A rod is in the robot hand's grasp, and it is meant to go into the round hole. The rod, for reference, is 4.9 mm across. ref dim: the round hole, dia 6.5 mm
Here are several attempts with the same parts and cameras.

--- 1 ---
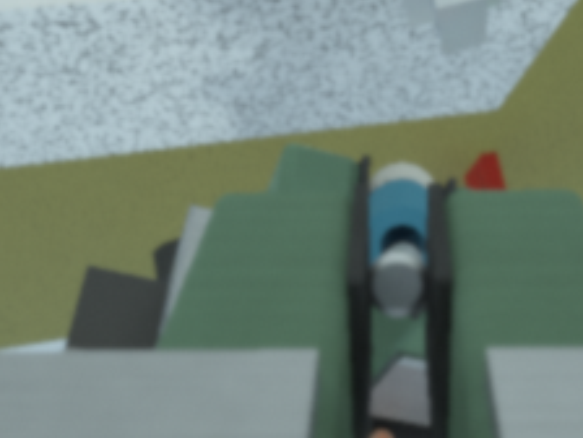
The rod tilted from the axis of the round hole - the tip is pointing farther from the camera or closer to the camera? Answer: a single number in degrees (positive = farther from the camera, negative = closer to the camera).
19

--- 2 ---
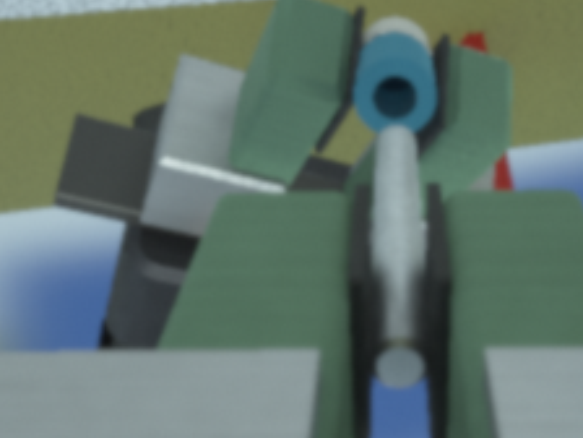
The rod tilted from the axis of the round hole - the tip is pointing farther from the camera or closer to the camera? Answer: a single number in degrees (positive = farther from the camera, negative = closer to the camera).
0

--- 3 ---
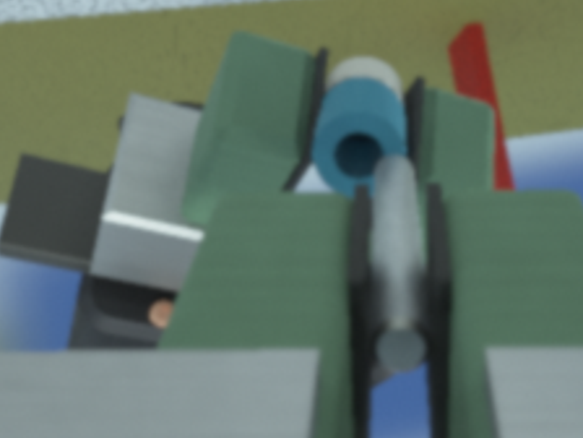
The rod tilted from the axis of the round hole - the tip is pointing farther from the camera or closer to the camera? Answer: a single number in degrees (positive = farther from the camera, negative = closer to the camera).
8

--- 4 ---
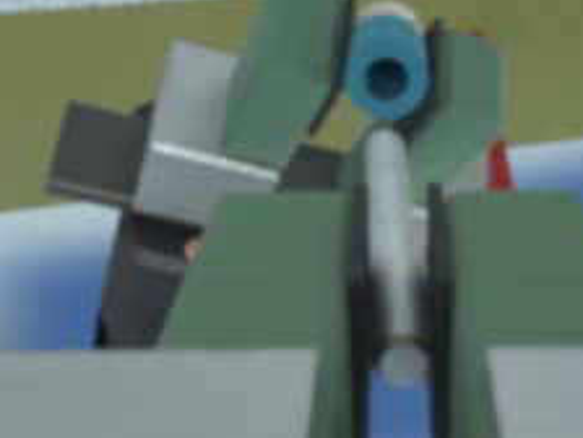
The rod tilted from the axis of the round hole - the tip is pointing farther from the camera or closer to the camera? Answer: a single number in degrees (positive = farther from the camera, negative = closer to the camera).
1

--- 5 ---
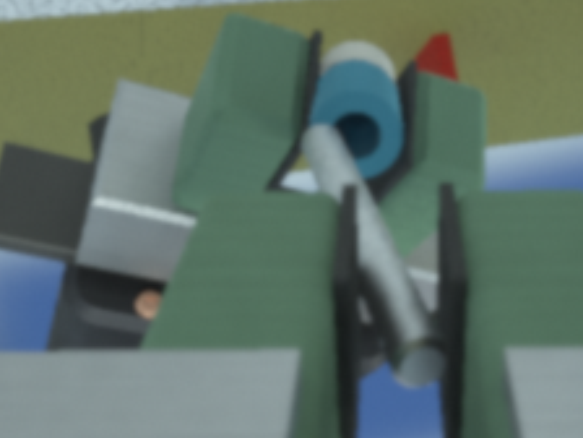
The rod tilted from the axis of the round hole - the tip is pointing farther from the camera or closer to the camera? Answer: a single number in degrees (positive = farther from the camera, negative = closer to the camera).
0

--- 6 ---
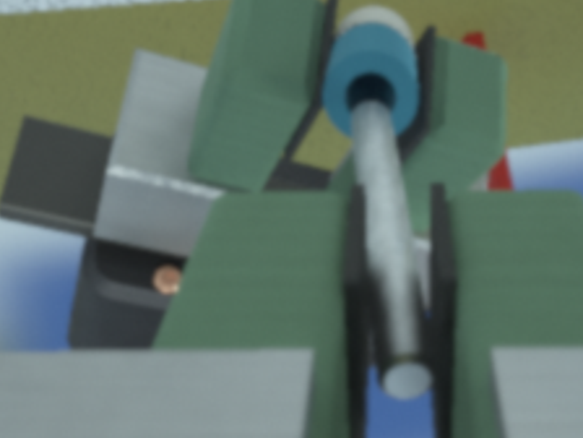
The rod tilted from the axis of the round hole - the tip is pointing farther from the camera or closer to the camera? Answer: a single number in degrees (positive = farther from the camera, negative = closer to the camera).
-6

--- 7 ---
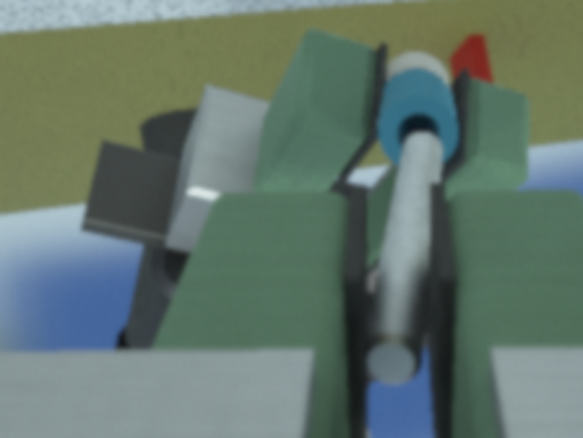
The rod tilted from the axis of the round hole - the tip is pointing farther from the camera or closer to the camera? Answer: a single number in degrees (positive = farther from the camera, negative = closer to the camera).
2
